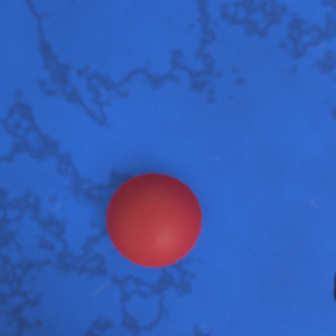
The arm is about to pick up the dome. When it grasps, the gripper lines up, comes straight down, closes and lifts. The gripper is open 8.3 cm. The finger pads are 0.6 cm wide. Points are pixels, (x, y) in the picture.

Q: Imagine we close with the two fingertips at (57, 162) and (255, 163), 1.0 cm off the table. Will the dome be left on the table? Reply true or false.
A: true
